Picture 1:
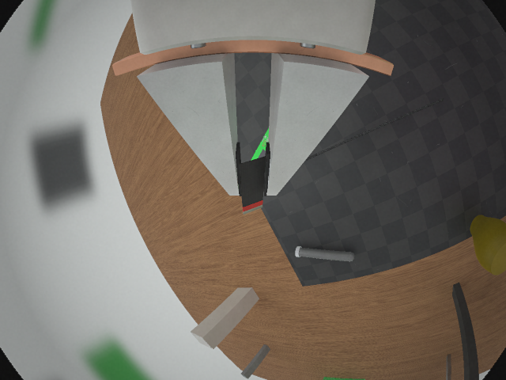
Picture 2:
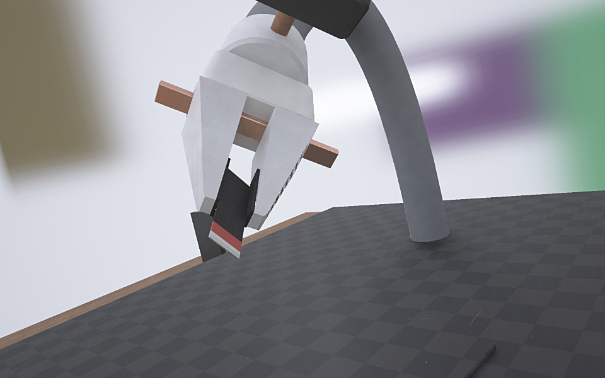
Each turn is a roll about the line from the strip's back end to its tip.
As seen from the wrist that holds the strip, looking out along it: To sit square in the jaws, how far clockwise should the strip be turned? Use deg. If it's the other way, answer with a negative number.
24
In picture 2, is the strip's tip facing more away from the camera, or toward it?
toward
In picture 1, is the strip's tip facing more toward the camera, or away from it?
away
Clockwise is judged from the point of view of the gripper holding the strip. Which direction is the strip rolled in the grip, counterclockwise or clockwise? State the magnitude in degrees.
counterclockwise, 24°
